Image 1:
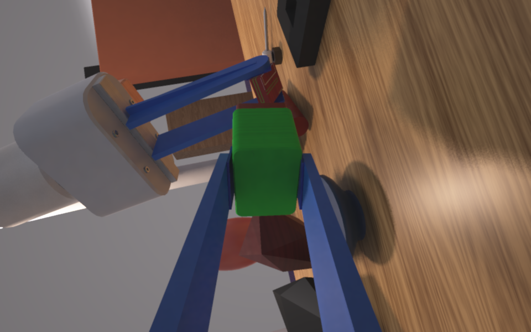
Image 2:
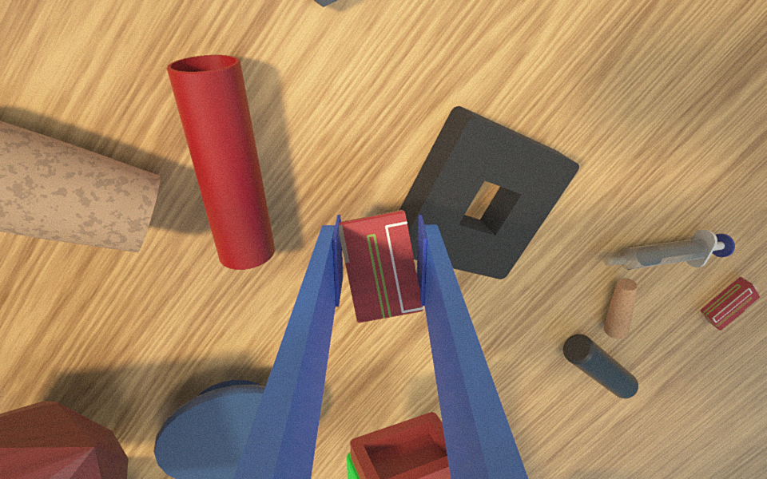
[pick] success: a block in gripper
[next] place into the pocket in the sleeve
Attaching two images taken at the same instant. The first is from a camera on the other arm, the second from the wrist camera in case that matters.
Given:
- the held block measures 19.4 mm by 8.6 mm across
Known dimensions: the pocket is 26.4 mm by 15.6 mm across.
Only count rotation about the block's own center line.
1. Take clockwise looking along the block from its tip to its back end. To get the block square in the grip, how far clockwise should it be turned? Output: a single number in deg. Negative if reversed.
2
